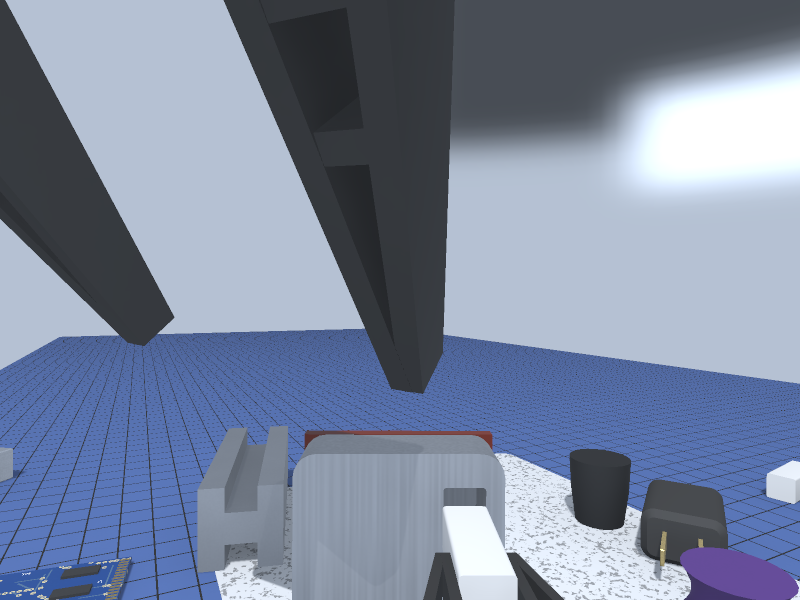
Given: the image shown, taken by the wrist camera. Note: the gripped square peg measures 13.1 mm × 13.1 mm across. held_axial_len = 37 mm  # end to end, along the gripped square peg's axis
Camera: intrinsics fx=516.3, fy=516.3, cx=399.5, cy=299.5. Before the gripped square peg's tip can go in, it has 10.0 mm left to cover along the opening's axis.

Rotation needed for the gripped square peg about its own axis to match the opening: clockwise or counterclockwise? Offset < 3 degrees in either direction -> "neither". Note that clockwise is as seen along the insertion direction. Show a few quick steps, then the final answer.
Across its leading end, its midline runs from [442, 528] to [486, 528]
Matched to the opening, that would run from [442, 528] to [486, 528]
So it's rolled about 0°
Final answer: neither
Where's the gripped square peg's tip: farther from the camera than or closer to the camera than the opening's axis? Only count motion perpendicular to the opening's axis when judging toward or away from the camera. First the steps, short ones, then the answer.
Leading end at [464, 528], opening at [464, 509]
Gap along the axis ≈ 10.0 mm
Pushed straight in, it lands at [460, 513]
Its miss has a component of 3.2 px farther from the camera
Scale that way ≈ 3.19 px/mm
Offset = 3.2 / 3.19 = 1.0 mm
Final answer: farther
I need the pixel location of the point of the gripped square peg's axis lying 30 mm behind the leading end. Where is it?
[482, 586]
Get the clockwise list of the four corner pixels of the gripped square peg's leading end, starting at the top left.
[442, 506], [487, 506], [486, 550], [442, 550]
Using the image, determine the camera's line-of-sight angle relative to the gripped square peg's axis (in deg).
26 degrees
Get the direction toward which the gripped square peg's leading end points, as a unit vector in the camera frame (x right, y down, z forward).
[-0.01, -0.01, 1.00]
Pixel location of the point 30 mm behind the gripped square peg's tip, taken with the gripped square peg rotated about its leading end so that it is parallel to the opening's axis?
[482, 586]
